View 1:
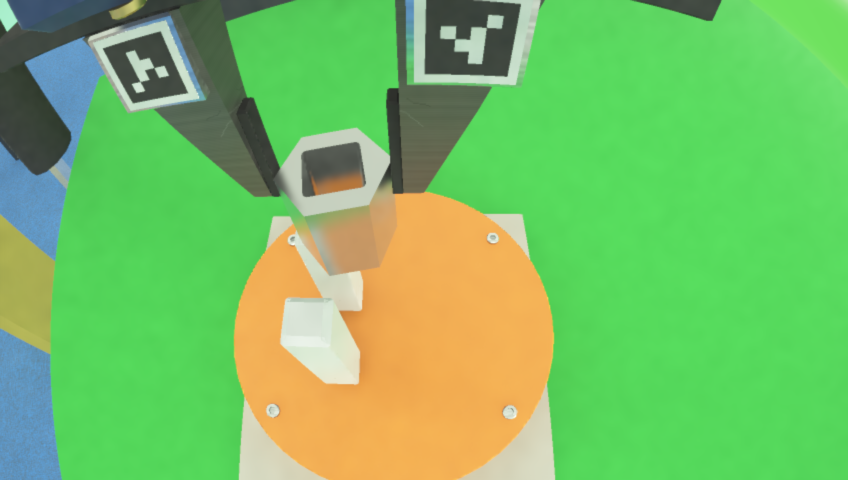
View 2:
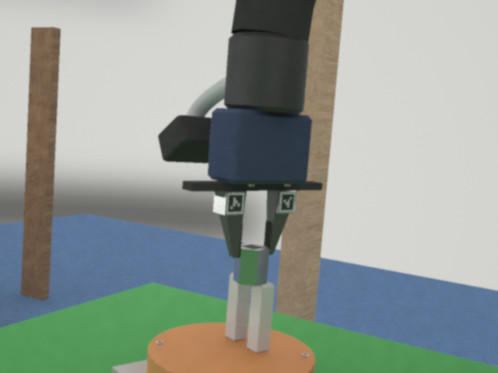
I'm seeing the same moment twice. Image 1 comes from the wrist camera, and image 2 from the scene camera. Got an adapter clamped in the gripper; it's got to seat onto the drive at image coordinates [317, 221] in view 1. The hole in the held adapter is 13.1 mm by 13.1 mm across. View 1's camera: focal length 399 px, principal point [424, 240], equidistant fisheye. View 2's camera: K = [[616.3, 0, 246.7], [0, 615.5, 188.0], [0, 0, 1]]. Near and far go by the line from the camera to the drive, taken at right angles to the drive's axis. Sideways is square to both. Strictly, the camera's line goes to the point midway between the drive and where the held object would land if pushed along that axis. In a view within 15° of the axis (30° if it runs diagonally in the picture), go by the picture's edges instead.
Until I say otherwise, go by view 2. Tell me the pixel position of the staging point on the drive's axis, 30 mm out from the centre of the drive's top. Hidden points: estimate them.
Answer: [266, 243]
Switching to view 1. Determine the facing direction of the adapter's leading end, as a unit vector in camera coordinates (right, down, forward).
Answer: [-0.01, 0.51, 0.86]
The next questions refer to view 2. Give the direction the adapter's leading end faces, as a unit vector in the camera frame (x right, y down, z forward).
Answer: [-0.08, 0.99, 0.10]
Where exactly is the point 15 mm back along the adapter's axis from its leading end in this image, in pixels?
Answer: [251, 262]
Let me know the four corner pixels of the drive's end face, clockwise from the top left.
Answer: [253, 281], [264, 279], [273, 283], [262, 284]
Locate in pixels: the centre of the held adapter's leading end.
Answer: [249, 281]
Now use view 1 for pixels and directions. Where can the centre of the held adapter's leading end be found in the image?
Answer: [349, 235]
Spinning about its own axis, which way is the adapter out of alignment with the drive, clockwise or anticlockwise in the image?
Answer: It's out anticlockwise.
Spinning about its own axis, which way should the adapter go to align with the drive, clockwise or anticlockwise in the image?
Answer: It should go clockwise.
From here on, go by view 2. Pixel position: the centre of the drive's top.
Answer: [263, 282]
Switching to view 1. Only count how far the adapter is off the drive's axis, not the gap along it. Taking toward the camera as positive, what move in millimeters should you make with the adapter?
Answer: -8 mm
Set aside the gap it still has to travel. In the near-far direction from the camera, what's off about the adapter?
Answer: It's too near the camera.
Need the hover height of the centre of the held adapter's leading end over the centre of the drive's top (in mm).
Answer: 0
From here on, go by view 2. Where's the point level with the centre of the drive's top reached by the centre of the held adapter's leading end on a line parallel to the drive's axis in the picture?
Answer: [249, 282]
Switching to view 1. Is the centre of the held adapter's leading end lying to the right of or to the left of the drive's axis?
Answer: Right
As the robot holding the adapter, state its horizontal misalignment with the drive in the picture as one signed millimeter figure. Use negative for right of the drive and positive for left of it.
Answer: -7 mm
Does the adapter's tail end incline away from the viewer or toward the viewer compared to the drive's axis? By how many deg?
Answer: 0 deg
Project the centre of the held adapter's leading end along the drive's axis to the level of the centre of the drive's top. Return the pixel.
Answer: [349, 235]
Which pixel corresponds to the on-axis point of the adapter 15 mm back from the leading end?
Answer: [340, 201]
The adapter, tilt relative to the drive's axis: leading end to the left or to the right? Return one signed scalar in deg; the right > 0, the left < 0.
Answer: 0
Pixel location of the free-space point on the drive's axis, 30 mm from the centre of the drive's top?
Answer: [289, 143]
